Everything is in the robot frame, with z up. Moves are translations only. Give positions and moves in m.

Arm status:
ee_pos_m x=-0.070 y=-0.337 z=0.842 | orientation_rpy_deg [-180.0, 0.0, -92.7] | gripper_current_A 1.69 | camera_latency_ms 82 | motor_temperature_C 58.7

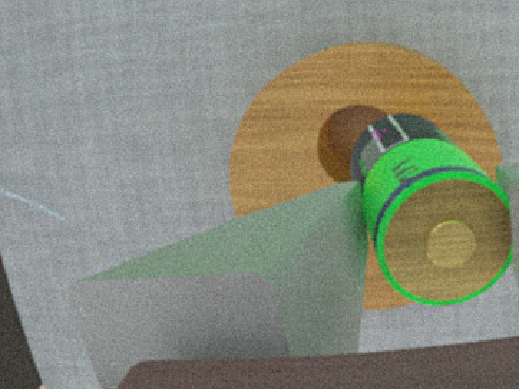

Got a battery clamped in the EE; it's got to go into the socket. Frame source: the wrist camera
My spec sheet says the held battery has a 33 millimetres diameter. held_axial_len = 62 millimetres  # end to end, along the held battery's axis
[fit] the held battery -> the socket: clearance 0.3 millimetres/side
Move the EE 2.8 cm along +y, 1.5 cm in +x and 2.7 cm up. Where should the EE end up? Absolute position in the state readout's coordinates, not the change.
x=-0.055 y=-0.309 z=0.869
